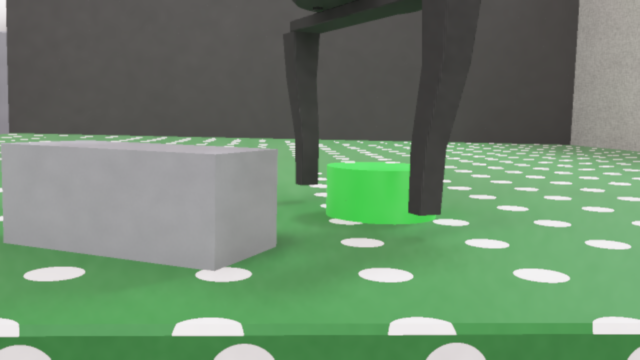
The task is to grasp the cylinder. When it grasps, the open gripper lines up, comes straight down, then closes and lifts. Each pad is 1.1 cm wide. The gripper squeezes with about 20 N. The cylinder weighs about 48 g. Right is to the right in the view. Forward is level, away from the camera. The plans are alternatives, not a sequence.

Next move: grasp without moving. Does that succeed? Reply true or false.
true

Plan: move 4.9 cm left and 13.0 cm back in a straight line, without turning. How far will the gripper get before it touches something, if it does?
About 11.5 cm

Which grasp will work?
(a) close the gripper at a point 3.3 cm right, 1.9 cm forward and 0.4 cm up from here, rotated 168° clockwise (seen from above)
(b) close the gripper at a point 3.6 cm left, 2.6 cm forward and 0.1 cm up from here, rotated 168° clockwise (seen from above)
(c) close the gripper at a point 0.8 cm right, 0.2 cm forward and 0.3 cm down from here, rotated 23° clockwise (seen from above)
(c)

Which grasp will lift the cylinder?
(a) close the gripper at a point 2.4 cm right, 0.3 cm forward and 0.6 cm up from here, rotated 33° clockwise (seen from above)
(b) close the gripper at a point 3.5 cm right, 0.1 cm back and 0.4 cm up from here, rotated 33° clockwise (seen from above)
(a)

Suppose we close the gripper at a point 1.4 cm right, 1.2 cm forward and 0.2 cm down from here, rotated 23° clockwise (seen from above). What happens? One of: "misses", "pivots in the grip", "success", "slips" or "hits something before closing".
success

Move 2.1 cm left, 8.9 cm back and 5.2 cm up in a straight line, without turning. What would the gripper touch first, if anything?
Nothing

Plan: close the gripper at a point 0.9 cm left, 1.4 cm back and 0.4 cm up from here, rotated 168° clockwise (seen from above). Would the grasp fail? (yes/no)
yes

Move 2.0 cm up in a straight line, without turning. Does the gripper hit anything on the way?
No.

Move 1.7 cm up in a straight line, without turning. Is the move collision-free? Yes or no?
Yes

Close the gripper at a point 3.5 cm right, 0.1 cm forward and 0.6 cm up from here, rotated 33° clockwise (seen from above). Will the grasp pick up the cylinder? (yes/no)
no

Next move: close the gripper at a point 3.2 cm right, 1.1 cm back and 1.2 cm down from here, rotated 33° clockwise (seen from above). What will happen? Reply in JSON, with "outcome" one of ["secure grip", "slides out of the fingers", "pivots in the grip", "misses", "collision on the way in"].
{"outcome": "collision on the way in"}
